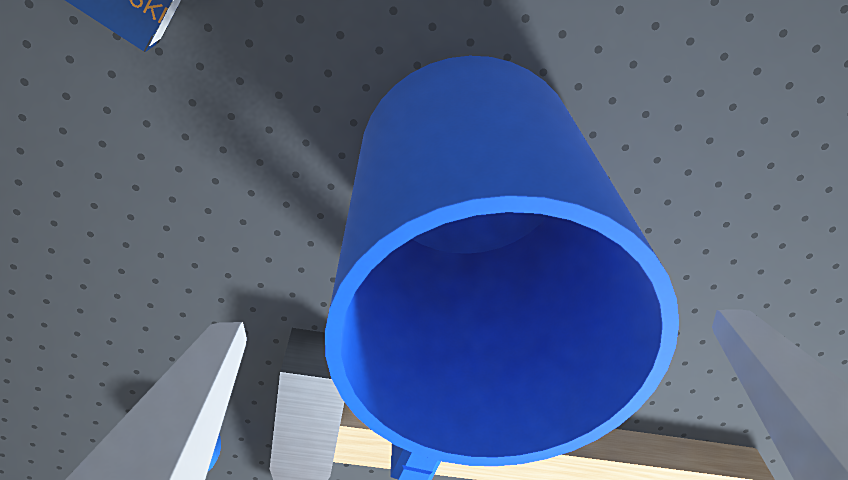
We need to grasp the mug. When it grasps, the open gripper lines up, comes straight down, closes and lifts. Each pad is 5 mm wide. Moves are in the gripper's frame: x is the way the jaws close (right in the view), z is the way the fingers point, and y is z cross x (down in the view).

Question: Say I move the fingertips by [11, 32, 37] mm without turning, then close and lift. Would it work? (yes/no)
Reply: yes

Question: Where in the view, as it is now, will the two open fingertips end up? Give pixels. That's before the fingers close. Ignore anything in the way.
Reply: [336, 331] and [673, 322]

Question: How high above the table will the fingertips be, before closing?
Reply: 71 mm
